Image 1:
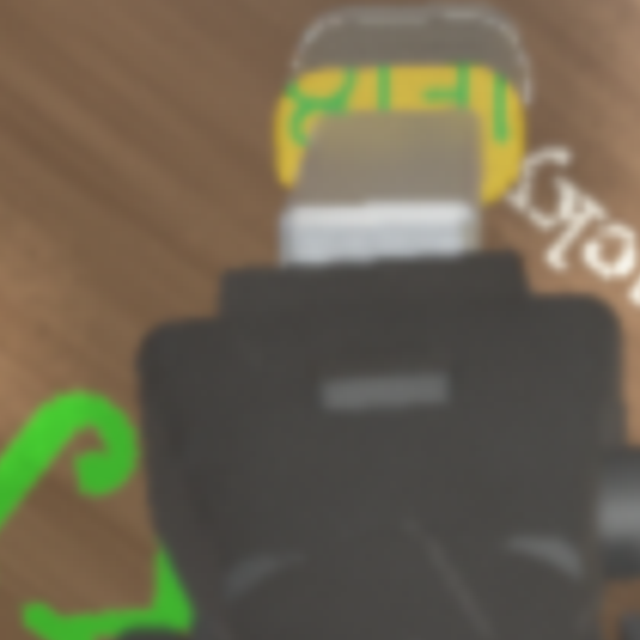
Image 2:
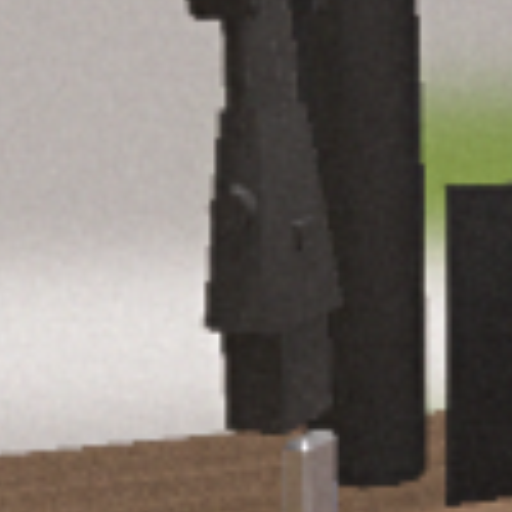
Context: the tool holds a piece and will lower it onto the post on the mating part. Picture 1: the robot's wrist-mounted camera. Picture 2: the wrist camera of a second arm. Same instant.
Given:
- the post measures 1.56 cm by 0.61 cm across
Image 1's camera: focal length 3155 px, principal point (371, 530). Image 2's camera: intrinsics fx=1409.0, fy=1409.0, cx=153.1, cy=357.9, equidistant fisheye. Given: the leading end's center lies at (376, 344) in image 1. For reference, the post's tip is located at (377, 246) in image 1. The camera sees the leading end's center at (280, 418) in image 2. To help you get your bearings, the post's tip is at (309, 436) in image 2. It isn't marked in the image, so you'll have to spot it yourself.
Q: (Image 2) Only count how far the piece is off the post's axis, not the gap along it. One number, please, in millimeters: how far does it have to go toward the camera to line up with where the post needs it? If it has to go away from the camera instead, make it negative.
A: +3.5 mm

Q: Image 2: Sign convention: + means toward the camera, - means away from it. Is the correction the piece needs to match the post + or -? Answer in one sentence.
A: The correction is +.

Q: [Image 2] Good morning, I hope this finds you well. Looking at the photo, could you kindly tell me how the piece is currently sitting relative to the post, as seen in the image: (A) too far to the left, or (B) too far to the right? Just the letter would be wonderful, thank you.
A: A

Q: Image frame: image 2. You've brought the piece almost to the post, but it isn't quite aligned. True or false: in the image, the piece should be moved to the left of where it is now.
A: False

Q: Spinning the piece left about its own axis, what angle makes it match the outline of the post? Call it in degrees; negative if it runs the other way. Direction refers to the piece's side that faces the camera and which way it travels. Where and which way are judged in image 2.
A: +1.2

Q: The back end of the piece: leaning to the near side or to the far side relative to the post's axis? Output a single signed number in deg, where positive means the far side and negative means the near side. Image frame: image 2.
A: -3.8

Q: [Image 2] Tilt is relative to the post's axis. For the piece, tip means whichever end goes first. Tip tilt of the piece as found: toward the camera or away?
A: As found, the tip is tilted 3.8° away from the camera.

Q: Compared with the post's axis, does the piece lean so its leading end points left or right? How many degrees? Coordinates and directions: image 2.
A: 1.8° right
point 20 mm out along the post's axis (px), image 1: (365, 311)
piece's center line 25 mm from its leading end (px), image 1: (385, 436)
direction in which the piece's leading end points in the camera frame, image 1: [-0.03, -0.31, 0.95]
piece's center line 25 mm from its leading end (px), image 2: (273, 301)
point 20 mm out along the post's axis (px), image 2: (308, 341)
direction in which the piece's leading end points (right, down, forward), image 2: [0.07, 0.97, 0.22]
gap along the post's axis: 3.3 mm
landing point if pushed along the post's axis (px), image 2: (280, 433)
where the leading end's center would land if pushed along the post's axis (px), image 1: (377, 333)
